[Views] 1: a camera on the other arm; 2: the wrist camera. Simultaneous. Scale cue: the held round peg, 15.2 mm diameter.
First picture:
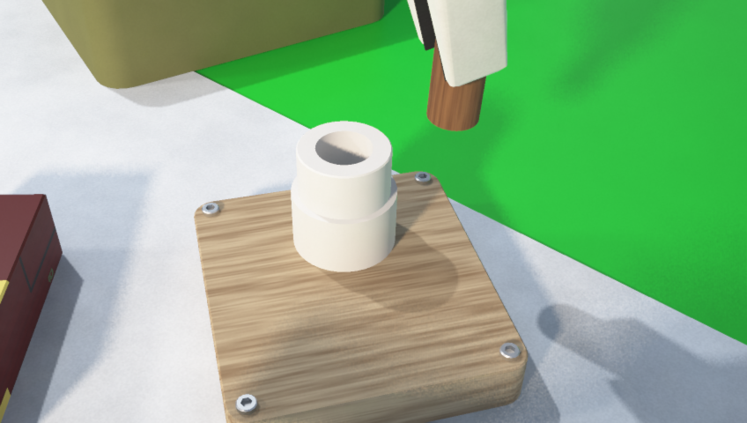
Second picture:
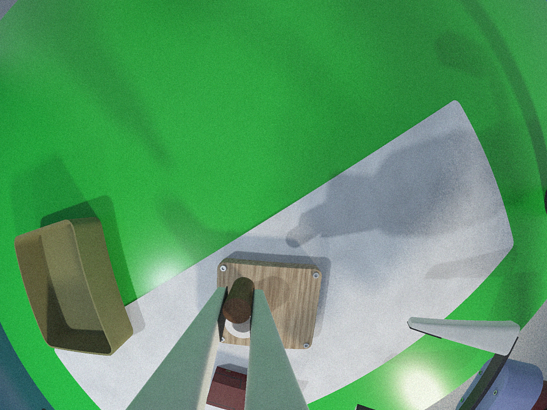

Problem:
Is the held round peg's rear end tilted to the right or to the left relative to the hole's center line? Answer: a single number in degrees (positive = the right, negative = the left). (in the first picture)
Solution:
2
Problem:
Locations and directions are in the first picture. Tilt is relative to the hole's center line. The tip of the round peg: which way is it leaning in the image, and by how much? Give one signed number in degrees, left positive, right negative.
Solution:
2°
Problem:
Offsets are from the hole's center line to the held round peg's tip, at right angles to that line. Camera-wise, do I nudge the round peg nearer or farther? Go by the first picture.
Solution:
nearer
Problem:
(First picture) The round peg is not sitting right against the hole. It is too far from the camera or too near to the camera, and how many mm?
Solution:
Too far from the camera, by 9 mm.
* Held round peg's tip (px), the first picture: x=452, y=115
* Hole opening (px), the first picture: x=344, y=147
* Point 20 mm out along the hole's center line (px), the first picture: x=344, y=87
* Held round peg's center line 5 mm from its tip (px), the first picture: x=454, y=101
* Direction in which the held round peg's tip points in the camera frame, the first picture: [-0.06, 0.76, 0.65]
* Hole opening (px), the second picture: x=242, y=323
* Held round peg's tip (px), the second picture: x=243, y=287
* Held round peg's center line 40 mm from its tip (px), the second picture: x=236, y=311
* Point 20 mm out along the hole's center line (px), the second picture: x=238, y=337
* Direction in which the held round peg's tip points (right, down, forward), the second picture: [-0.02, 0.01, 1.00]
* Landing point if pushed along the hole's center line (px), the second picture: x=244, y=284
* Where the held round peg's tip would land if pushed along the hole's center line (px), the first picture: x=451, y=134
